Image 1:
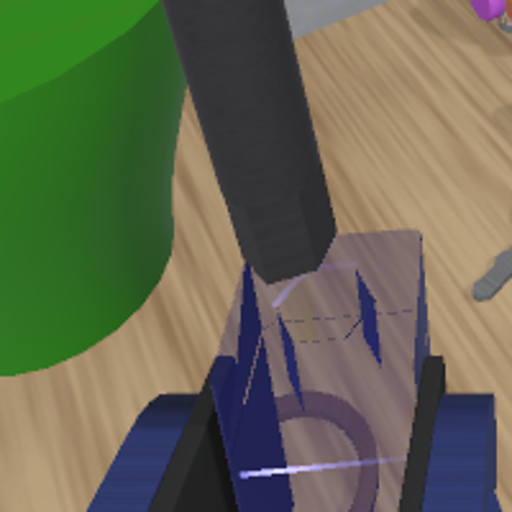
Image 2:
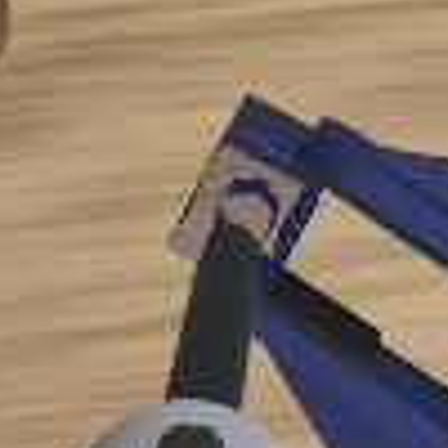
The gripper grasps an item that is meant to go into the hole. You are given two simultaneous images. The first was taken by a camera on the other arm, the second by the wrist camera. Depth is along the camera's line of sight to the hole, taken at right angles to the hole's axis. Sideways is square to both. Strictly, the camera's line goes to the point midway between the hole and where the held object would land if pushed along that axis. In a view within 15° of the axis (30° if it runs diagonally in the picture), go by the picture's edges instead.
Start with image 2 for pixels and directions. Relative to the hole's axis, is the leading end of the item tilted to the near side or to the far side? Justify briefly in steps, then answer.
If it were straight, the item would be seen about 17° from end-on
It's seen about 21° from end-on
Its back end leans 21 - 17 = 4° to the far side, so its leading end points to the near side
=> Near side

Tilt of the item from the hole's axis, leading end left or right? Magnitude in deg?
Left, 3°

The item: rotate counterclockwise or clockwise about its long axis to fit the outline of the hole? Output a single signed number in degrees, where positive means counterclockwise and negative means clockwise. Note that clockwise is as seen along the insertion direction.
-13

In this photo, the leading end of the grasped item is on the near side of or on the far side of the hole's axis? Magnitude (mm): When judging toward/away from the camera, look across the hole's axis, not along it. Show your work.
Image 2: leading end at [231, 248], hole at [244, 221]
Image 1: leading end at [291, 248], hole at [325, 300]
Let g be the gap along the axis, d the offset away from image 2's camera, and s the offset to the right in image 2
s ≈ -0.5 mm
In image 2 it looks 4.1 mm out along the axis: 0.27 g + 0.96 d = 4.1
In image 1 it looks 5.0 mm out along the axis: 0.67 g + 0.06 d - 0.74 s = 5.0
Solving: g = 6.7 mm, d = 2.4 mm
=> Far side, 2.4 mm
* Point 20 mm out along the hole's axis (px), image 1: [301, 132]
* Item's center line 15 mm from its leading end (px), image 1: [258, 125]
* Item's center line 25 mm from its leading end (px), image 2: [218, 321]
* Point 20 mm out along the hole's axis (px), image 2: [230, 262]
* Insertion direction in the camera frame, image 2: [-0.07, -0.18, 0.98]
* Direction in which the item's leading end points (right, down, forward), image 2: [-0.10, -0.26, 0.96]
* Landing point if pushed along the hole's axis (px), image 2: [235, 235]
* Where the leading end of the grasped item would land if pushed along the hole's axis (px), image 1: [300, 302]

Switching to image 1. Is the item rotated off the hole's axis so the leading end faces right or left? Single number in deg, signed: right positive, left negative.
4
